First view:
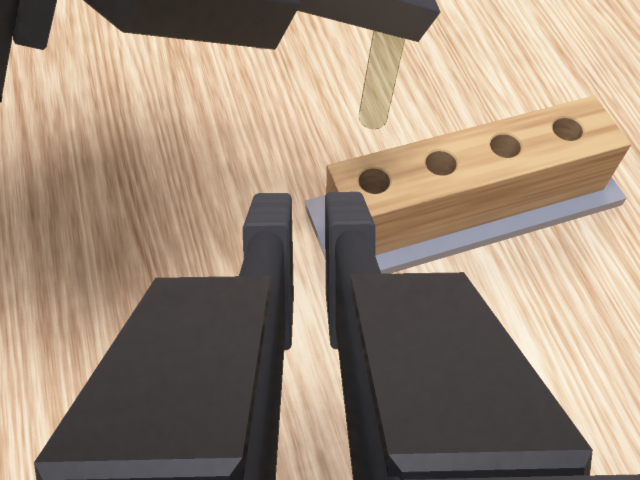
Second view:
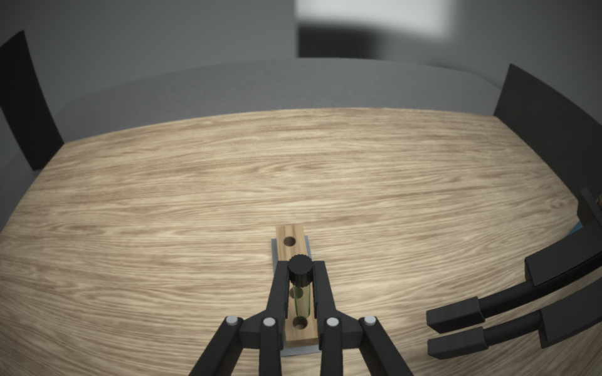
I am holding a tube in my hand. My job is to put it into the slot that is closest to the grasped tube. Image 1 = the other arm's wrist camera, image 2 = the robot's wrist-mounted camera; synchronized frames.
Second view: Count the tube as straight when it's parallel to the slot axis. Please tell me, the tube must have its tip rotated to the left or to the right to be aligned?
To the left.
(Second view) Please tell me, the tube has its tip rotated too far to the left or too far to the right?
Too far to the right.
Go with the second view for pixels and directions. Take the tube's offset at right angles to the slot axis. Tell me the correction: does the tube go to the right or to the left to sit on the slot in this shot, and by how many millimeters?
To the left, 2 millimeters
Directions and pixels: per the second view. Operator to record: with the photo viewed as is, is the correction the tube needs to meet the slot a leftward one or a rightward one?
Leftward
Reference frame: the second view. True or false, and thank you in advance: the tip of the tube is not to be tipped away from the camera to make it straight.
False
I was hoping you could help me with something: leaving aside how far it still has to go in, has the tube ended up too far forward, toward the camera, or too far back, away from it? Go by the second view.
forward
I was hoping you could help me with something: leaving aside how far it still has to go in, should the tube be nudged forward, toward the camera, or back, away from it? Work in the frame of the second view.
back
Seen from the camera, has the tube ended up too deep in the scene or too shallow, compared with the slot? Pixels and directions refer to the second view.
Too shallow
